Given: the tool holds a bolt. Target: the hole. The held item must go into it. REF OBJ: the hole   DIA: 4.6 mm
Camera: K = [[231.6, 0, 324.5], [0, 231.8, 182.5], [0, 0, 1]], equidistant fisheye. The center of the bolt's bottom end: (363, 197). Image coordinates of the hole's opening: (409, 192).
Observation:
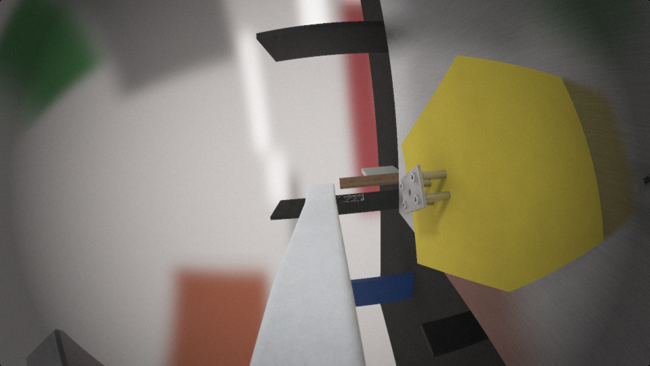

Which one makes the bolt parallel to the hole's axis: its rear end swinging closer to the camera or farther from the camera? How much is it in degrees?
Can't tell exactly from this view: probably between 19 deg closer and 10 deg farther. A closer look or another angle would help.

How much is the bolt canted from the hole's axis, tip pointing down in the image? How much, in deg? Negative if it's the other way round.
0

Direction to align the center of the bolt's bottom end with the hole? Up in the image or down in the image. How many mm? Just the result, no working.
0 mm
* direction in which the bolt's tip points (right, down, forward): [1.00, -0.09, -0.04]
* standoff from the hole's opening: 29 mm
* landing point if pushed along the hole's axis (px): (409, 192)
